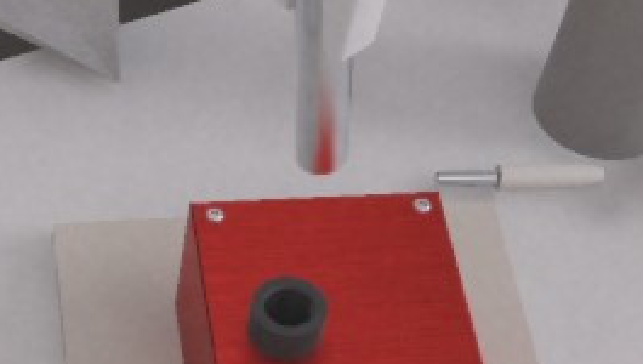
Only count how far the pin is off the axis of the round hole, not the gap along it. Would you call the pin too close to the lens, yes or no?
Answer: Yes
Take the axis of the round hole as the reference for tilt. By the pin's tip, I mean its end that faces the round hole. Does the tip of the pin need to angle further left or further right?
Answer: Further left
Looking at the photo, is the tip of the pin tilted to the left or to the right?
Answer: To the right.
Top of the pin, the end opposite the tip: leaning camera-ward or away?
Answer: Camera-ward
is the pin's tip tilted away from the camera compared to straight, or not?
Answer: yes
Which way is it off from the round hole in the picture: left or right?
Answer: Left
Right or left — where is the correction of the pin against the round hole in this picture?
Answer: Right
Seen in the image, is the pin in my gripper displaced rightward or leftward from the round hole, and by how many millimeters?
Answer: Leftward, 0.9 mm
